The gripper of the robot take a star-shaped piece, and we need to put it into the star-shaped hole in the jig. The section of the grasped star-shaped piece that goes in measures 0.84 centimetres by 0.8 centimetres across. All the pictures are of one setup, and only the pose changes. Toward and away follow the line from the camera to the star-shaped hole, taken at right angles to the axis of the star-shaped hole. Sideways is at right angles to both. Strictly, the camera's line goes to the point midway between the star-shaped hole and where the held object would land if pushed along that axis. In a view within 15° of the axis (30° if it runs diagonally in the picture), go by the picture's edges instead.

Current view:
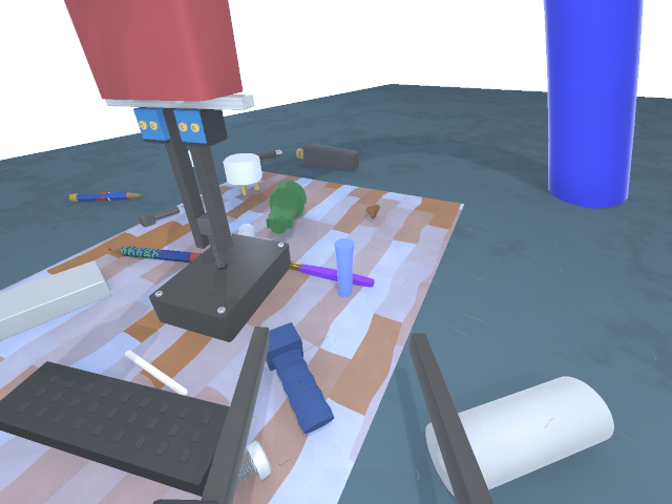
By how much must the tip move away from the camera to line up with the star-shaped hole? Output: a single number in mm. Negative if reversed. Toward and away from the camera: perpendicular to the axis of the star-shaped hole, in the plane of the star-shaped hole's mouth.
0.0

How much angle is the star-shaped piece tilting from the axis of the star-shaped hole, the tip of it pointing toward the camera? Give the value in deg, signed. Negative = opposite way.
0
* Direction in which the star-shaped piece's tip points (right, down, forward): [0.04, 0.83, 0.55]

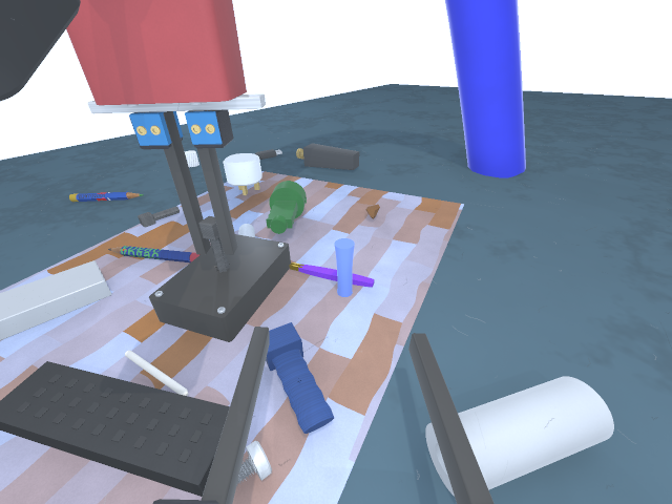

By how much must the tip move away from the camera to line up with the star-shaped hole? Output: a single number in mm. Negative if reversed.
4.8

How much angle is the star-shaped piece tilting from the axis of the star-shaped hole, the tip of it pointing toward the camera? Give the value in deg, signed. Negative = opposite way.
0
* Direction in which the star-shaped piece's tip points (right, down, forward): [0.04, 0.83, 0.56]
